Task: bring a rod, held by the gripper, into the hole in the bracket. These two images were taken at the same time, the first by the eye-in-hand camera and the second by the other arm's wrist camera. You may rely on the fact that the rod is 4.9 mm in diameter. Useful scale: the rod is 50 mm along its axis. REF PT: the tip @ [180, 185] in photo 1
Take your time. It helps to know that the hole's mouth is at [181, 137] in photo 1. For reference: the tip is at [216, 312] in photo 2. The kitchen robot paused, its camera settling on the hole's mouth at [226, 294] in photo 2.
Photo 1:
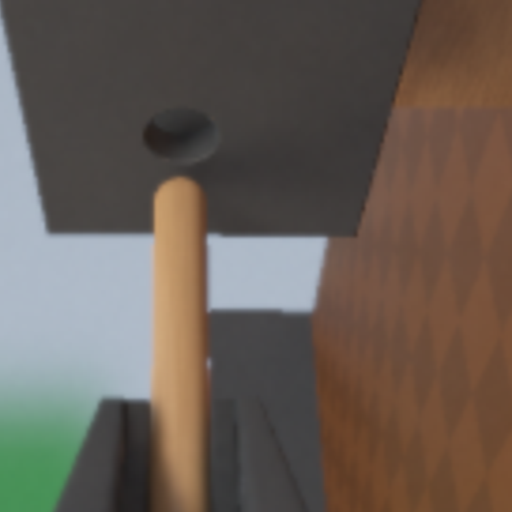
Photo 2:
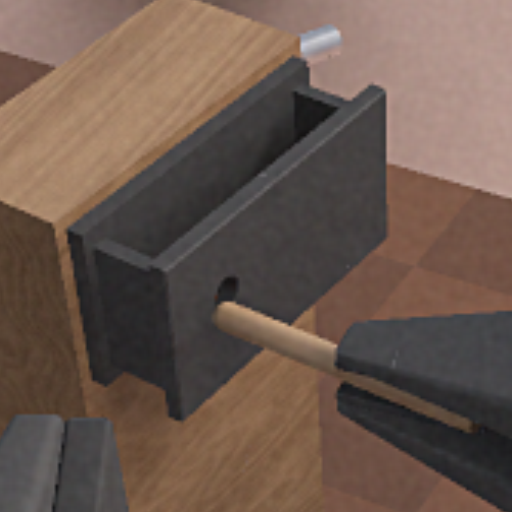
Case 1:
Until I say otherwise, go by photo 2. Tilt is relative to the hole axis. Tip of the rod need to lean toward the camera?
No
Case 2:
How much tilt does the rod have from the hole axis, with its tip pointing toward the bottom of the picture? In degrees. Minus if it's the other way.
+1
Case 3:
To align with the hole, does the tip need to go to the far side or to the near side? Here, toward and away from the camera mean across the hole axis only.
Far side
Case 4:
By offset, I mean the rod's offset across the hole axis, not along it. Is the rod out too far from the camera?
No
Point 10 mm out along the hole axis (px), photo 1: [180, 229]
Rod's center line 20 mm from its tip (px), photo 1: [180, 369]
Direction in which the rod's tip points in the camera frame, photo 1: [0.00, -0.91, 0.41]
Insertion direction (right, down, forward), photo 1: [0.01, -0.93, 0.38]
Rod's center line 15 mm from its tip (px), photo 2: [291, 343]
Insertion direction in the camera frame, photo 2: [-0.83, -0.41, 0.37]
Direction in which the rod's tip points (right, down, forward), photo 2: [-0.85, -0.39, 0.35]
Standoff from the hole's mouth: 1.3 mm
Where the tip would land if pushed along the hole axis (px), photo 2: [209, 309]
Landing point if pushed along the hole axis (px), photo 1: [180, 173]
